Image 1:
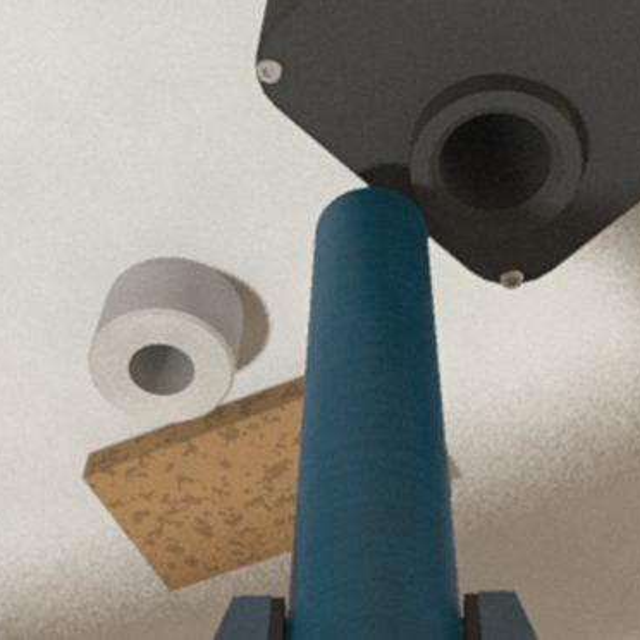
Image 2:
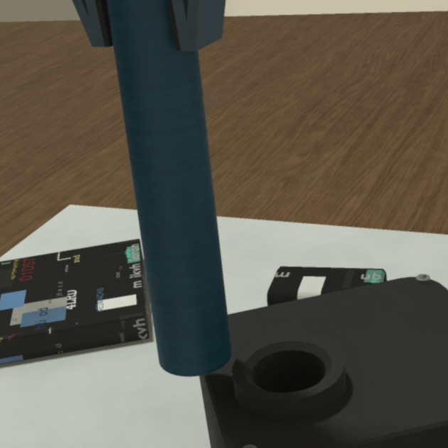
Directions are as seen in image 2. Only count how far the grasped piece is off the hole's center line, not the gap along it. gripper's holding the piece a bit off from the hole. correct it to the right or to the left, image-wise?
to the right

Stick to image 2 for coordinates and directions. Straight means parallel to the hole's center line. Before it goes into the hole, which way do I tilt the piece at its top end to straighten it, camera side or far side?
Camera side

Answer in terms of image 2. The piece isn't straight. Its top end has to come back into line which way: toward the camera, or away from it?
toward

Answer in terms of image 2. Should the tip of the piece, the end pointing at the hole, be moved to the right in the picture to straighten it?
Yes

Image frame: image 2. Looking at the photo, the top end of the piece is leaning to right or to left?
right

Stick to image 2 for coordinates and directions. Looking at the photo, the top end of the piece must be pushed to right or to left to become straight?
left

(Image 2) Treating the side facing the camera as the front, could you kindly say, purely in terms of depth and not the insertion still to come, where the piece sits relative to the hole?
Behind it

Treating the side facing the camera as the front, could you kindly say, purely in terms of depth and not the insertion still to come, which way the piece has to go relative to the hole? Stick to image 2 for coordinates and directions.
Toward the front

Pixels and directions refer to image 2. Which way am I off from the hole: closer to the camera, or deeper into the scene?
Deeper into the scene.
